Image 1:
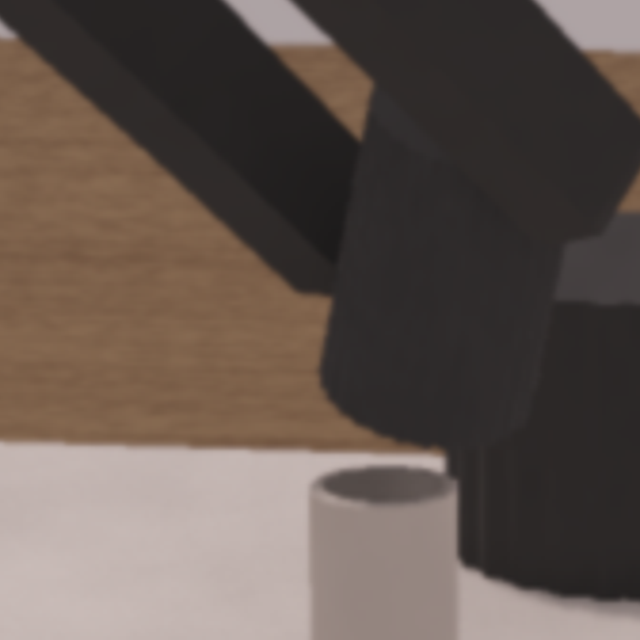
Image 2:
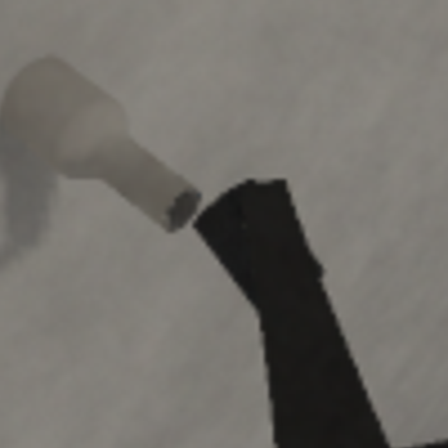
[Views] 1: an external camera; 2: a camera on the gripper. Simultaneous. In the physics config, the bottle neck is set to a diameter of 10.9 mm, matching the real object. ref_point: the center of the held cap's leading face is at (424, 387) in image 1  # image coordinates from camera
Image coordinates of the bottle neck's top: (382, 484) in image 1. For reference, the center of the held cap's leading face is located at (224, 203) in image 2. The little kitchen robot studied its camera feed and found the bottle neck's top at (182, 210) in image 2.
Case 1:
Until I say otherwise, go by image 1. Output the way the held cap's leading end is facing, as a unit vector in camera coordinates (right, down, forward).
[-0.19, 0.85, 0.50]
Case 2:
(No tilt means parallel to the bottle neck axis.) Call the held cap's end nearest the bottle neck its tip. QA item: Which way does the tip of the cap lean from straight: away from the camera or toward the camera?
The tip leans 19° away from the camera.
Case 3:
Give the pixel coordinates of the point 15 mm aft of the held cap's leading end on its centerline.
(459, 217)
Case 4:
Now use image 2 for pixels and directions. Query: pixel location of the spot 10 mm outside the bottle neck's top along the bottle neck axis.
(217, 237)
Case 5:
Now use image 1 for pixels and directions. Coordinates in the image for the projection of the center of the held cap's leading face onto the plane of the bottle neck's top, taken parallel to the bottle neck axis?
(425, 462)
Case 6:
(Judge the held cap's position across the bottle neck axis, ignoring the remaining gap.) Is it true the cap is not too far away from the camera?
No
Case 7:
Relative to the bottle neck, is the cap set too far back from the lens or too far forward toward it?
Too far back from the lens, 5.8 mm.
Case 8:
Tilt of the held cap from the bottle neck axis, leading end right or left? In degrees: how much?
Left, 10°
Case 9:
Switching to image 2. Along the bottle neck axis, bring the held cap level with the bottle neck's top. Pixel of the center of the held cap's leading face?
(204, 188)
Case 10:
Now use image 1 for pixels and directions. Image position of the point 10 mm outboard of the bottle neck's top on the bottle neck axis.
(381, 352)
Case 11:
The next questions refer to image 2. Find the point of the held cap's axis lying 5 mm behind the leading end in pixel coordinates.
(238, 222)
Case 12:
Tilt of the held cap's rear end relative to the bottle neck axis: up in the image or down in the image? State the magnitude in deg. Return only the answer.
Down, 15°
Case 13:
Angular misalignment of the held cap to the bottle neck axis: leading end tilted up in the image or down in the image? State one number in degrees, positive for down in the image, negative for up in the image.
-15
